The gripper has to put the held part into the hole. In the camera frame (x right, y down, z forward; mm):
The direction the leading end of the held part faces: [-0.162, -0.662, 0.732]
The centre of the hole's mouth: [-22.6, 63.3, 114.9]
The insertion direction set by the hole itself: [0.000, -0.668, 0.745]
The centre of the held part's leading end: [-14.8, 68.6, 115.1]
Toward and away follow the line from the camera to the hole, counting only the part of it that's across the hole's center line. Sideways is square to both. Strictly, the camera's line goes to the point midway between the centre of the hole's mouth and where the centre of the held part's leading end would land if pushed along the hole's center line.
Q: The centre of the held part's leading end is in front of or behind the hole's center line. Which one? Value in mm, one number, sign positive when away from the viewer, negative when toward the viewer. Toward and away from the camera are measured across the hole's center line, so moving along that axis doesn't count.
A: 2.9
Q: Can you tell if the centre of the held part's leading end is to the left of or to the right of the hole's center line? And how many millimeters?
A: right, 8.3 mm
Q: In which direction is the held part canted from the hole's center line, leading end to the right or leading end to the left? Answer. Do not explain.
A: left
